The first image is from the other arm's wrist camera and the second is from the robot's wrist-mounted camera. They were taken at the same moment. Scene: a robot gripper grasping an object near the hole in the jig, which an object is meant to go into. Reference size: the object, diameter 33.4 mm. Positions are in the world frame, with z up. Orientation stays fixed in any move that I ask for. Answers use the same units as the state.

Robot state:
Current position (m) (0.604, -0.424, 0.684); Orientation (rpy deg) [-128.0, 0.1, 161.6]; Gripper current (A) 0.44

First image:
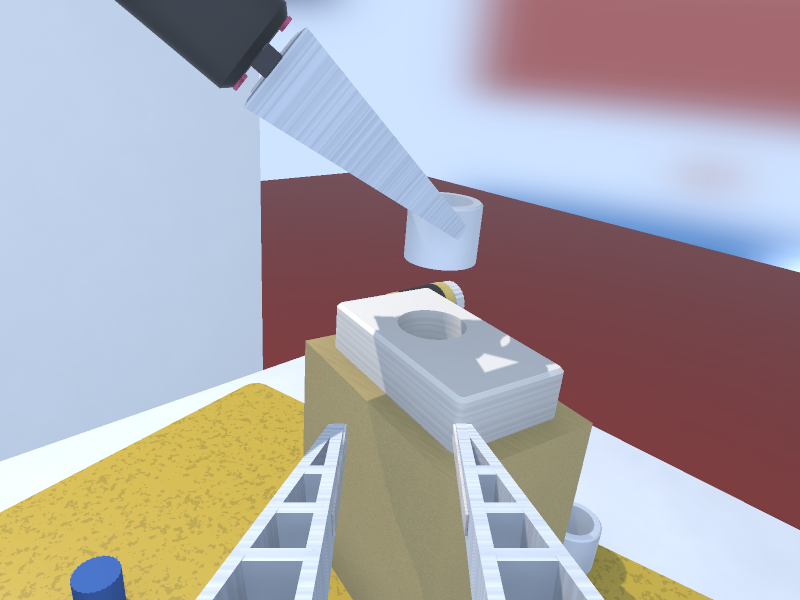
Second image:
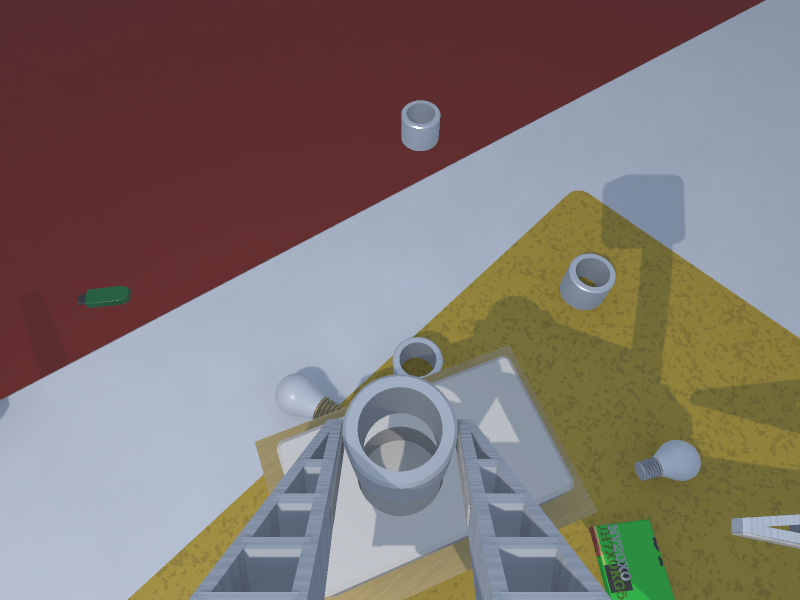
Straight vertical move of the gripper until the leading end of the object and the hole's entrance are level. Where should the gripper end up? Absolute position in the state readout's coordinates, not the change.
(0.604, -0.424, 0.650)
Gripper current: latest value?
0.44 A
